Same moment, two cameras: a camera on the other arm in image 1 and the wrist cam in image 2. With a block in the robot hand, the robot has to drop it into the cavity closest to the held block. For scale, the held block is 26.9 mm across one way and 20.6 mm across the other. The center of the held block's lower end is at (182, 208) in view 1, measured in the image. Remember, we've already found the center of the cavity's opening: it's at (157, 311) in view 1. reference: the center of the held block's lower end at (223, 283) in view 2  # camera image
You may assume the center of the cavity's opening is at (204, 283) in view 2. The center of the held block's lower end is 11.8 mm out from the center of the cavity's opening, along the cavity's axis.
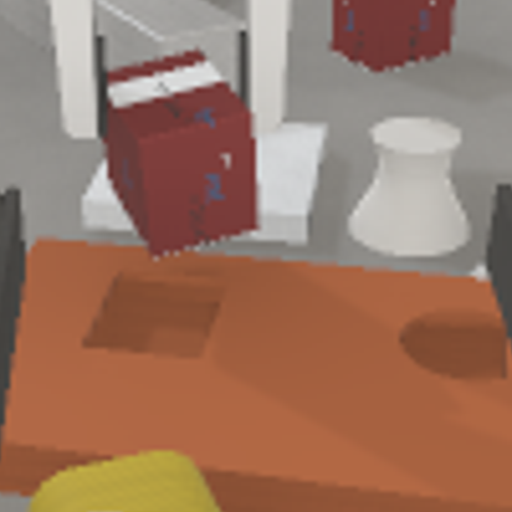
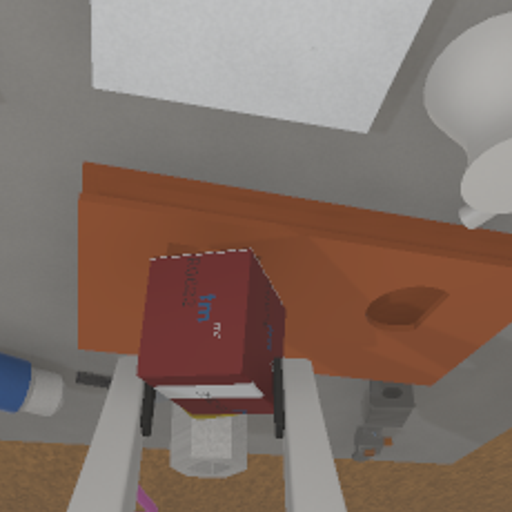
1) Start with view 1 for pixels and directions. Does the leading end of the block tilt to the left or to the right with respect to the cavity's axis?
Right
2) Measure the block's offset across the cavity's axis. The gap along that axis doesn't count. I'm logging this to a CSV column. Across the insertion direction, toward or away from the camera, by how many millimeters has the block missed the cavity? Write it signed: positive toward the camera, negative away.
-18
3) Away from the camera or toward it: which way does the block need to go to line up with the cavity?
toward
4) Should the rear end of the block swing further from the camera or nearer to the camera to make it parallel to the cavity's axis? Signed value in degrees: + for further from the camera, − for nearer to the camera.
6.8
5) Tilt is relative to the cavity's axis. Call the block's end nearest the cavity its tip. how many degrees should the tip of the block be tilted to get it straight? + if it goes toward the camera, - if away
+6.8°
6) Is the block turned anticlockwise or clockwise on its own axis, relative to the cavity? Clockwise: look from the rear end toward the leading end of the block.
Anticlockwise
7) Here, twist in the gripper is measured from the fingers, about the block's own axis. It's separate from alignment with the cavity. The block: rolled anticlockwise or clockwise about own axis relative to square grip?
Anticlockwise
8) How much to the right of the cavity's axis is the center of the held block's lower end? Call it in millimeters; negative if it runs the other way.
5
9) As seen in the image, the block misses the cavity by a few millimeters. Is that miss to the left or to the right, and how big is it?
To the right, 5 mm
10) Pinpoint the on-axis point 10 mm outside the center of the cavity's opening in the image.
(156, 263)
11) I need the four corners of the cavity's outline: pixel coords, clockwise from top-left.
(119, 269), (229, 279), (200, 359), (79, 346)
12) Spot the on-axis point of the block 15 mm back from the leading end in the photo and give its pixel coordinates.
(175, 139)
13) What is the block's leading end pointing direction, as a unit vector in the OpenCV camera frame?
[0.10, 0.81, 0.58]
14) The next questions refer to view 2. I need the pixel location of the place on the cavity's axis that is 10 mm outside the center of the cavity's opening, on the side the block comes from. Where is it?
(204, 319)
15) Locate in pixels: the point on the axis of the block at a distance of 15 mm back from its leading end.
(217, 350)
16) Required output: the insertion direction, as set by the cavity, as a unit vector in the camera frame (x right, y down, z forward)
[0.00, -0.92, 0.39]
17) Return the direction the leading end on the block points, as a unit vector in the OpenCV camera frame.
[0.07, -0.96, 0.28]
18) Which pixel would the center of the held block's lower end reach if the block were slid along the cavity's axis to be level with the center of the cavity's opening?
(223, 237)
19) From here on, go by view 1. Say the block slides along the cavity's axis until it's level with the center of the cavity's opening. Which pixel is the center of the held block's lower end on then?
(183, 263)
